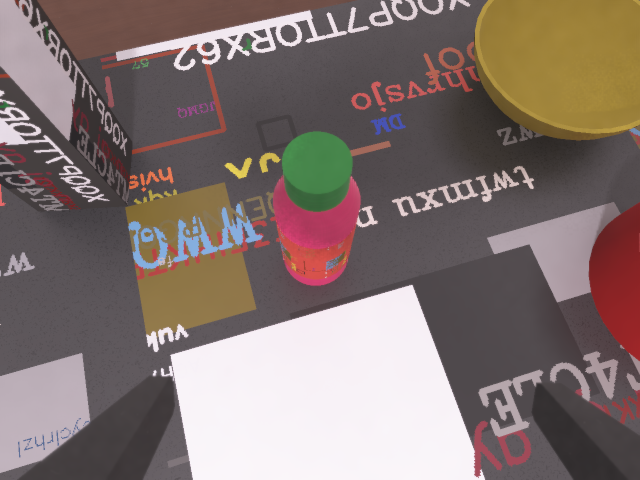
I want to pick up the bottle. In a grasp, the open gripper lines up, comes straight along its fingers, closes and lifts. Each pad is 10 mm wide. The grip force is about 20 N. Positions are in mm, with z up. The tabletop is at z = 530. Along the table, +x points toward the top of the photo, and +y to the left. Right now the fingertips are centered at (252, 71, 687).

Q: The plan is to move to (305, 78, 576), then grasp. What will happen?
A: The fingers miss it, and close on air.

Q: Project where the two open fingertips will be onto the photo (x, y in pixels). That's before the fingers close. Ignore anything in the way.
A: (232, 288) and (405, 291)

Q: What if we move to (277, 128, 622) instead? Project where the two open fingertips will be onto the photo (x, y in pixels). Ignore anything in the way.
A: (81, 330) and (305, 334)

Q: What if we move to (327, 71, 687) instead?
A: (201, 127) and (494, 133)
